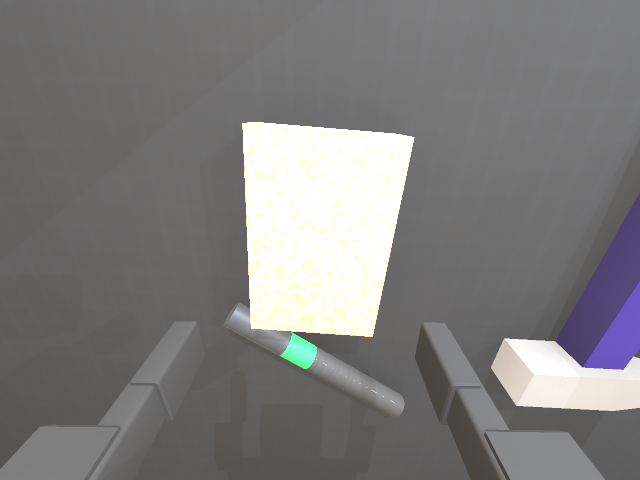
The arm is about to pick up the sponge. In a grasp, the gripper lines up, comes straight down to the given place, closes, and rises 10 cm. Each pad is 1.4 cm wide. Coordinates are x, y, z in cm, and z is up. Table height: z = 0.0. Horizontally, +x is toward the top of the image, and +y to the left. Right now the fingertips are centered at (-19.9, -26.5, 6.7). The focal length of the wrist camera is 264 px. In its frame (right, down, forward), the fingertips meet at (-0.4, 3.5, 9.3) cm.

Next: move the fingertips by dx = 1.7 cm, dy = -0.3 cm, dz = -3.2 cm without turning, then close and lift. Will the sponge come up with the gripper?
No.

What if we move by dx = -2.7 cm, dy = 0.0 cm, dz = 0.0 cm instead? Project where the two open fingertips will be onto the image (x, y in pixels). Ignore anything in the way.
(214, 391) and (406, 393)

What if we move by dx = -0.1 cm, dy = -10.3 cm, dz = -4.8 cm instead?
(439, 272) and (588, 273)

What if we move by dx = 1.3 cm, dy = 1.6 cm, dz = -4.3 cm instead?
(201, 251) and (358, 251)

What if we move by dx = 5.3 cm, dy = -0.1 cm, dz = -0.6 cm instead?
(182, 185) and (442, 185)

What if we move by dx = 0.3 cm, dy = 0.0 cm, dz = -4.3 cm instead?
(237, 270) and (391, 270)

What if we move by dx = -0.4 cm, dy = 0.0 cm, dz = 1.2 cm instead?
(188, 377) and (427, 379)

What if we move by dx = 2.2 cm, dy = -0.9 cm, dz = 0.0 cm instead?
(217, 286) and (457, 287)
